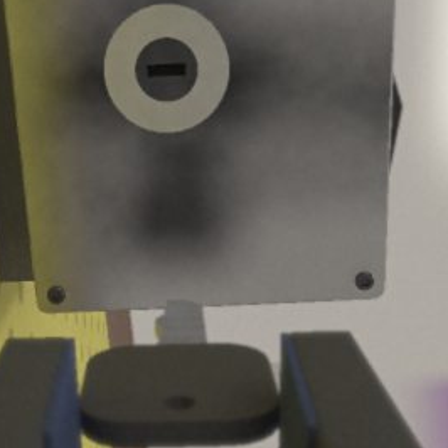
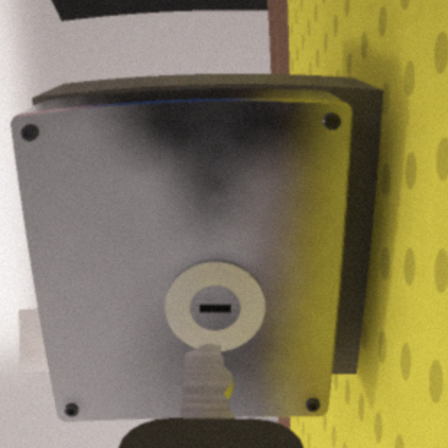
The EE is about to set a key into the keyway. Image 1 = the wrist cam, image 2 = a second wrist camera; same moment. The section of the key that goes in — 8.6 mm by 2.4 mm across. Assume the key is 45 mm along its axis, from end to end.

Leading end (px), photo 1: (175, 306)
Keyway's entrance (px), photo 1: (166, 70)
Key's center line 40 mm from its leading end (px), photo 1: (179, 414)
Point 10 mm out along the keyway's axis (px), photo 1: (166, 75)
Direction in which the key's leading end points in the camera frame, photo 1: [0.00, -0.32, 0.95]
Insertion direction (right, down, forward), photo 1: [0.01, -0.36, 0.93]
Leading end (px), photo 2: (212, 350)
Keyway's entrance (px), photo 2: (215, 308)
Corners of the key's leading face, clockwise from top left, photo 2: (204, 344), (220, 344), (220, 356), (204, 356)
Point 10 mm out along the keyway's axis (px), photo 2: (215, 323)
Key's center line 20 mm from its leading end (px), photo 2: (211, 424)
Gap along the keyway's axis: 77.7 mm
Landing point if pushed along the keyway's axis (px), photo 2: (212, 215)
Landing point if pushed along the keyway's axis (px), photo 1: (173, 189)
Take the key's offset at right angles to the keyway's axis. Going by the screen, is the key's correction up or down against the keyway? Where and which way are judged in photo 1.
The correction is up on the screen.
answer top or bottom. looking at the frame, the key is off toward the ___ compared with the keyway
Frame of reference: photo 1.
bottom
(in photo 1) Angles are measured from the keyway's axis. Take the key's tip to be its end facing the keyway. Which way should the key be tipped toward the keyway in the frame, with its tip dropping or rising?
rising
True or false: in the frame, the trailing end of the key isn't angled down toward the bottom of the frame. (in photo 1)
True
